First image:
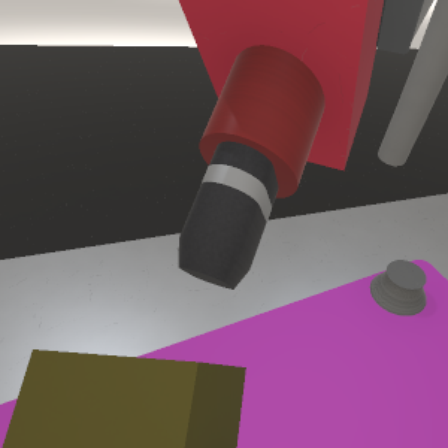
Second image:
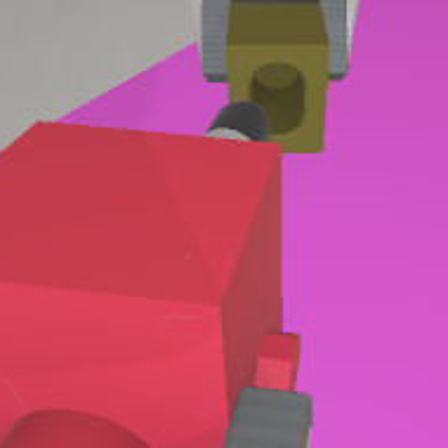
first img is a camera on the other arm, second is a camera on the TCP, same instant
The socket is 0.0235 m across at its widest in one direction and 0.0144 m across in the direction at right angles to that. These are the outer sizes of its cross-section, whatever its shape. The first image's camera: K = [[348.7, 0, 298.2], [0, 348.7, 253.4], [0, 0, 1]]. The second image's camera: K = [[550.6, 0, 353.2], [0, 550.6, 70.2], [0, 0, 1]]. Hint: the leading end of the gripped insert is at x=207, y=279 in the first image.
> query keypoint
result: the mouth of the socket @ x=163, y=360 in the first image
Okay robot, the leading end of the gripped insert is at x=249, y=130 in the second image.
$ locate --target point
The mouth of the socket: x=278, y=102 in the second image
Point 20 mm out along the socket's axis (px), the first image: x=181, y=266
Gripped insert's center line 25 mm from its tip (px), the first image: x=248, y=174
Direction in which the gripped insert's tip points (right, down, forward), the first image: [-0.30, 0.93, -0.23]
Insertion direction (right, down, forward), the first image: [-0.07, 0.94, -0.33]
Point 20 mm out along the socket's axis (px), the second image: x=280, y=147
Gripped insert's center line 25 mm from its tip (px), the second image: x=217, y=195
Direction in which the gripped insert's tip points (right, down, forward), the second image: [0.09, -0.43, 0.90]
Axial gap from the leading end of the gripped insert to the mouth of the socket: 16.7 mm
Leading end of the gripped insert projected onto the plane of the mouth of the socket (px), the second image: x=250, y=94
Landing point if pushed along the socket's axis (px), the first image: x=194, y=362
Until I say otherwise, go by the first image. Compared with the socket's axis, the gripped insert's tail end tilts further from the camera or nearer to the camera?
Nearer
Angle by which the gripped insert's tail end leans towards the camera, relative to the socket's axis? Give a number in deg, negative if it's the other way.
9
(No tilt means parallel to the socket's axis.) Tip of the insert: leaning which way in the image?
Left
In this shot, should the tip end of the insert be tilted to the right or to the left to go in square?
It should be tilted to the right.
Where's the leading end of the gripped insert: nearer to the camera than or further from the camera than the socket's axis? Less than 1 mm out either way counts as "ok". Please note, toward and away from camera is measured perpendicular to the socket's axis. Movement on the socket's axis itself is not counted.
Nearer
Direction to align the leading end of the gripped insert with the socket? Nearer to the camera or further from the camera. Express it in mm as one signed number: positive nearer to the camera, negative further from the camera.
-5.5
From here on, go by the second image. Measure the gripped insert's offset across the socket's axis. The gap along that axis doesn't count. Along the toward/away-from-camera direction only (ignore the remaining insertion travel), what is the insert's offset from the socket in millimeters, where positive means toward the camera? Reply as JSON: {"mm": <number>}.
{"mm": 2.9}
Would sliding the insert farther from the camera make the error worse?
No
